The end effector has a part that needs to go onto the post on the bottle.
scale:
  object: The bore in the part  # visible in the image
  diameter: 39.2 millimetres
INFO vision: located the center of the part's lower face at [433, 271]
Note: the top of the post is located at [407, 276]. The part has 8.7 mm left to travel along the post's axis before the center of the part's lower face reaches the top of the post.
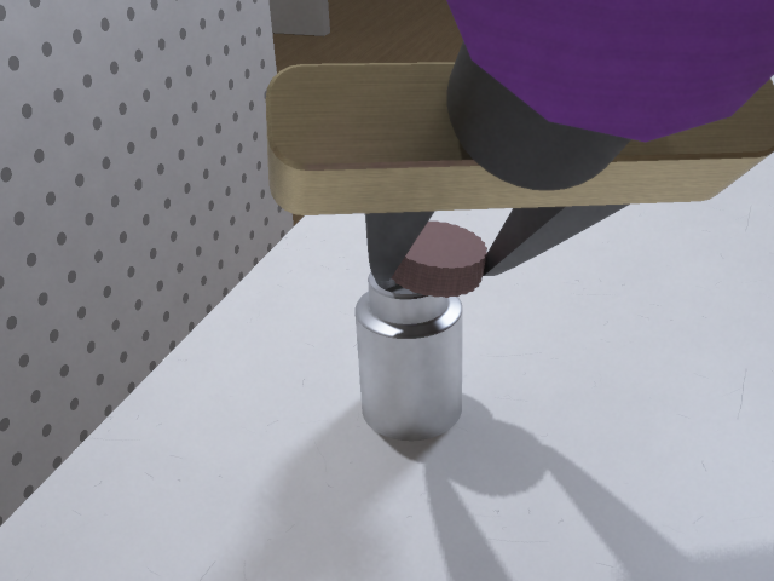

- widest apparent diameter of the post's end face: 77 px
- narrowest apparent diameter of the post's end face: 39 px
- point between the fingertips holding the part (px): [435, 272]
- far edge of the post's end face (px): [407, 257]
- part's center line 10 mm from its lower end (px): [436, 252]
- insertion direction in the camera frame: [0.04, 0.85, 0.52]
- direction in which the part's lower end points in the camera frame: [-0.11, 0.85, 0.52]
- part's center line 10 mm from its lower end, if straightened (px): [433, 252]
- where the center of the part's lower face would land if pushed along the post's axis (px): [433, 287]
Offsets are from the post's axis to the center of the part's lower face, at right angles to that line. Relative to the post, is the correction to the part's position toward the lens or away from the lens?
Away from the lens
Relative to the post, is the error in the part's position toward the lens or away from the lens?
Toward the lens
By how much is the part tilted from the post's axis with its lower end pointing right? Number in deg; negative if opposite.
-9
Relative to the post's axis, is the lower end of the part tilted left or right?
left
